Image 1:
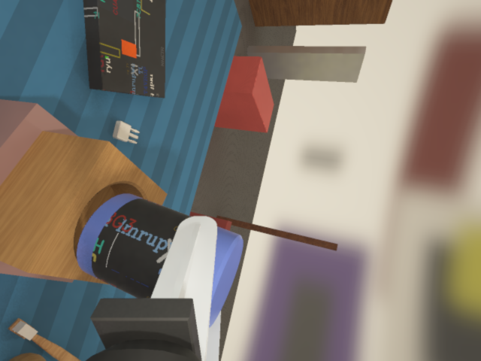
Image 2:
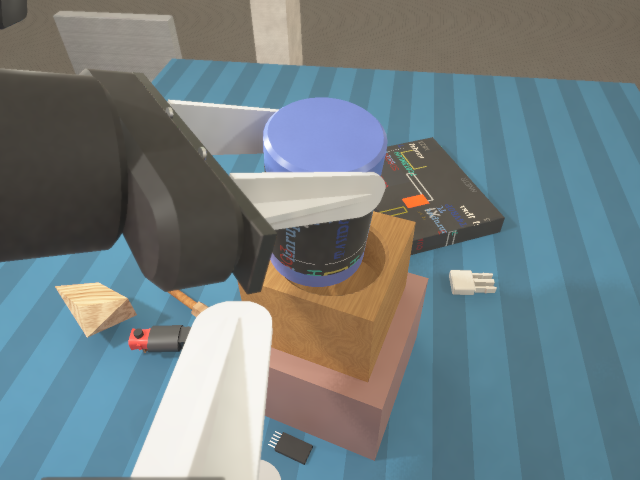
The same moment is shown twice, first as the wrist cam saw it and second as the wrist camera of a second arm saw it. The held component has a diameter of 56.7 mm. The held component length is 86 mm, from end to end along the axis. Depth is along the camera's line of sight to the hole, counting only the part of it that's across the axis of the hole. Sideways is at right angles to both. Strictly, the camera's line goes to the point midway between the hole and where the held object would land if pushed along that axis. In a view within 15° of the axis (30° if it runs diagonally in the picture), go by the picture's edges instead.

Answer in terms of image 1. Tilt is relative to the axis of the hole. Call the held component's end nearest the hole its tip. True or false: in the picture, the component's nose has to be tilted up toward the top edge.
False
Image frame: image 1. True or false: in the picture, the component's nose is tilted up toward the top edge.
True
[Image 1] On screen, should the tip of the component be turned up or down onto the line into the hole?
down
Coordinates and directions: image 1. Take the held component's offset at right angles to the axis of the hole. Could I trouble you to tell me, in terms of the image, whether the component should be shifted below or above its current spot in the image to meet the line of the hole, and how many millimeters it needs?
Above, 4.5 mm
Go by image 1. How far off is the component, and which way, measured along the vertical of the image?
4.5 mm toward the bottom
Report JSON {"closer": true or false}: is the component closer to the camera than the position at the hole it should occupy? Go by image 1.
{"closer": true}
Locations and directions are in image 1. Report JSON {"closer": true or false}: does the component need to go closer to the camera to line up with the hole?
{"closer": false}
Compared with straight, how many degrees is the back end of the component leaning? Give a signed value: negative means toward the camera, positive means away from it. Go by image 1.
+7°
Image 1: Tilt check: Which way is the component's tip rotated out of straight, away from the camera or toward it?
The tip is rotated 7° toward the camera.
